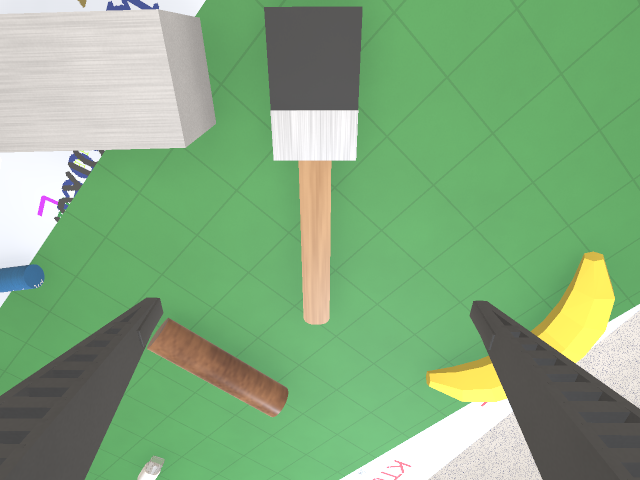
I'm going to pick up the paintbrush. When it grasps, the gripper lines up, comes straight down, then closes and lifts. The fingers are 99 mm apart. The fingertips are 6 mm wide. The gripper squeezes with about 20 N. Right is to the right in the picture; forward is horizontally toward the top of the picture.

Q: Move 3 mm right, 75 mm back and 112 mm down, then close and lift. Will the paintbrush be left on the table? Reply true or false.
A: false

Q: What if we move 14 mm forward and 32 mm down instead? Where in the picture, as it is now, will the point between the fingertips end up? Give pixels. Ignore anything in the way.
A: (317, 223)

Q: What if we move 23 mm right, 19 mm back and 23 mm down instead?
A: (375, 308)
